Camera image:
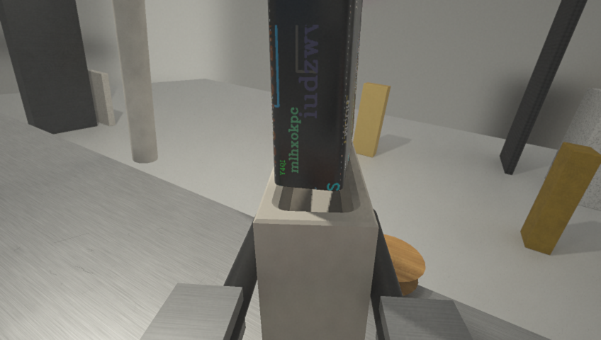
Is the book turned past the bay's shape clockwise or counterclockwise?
clockwise
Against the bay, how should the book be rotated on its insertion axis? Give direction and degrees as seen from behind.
Anticlockwise 8°
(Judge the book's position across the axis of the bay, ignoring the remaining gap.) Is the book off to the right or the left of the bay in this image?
The right
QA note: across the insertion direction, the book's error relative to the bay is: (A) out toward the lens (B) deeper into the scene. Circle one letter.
B
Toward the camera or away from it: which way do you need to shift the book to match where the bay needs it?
Toward
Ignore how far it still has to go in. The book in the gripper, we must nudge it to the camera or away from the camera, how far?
To the camera, 2 mm.
